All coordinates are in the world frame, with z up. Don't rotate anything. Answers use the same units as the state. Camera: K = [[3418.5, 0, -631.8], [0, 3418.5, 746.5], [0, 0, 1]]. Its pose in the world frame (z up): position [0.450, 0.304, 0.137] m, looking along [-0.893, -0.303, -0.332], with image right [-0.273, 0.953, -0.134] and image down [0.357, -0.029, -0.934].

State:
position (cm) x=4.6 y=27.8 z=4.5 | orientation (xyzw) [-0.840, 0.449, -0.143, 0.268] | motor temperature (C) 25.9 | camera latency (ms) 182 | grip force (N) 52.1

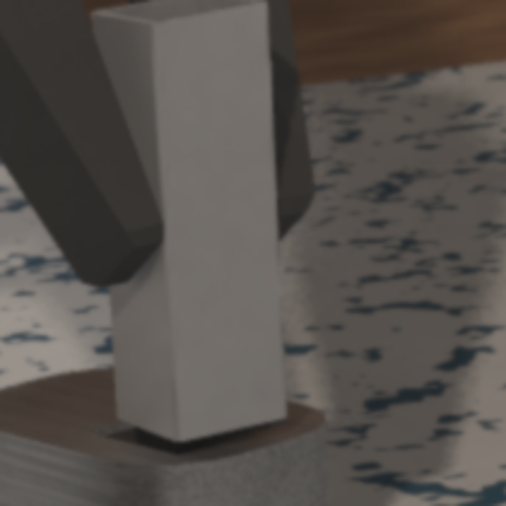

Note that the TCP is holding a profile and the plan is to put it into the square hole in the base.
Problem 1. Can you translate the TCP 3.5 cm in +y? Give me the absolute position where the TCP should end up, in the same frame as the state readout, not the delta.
x=4.6 y=31.3 z=4.5
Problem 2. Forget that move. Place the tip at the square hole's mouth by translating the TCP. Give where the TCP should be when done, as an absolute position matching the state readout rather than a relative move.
x=4.2 y=27.6 z=4.3
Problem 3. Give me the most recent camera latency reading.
182 ms
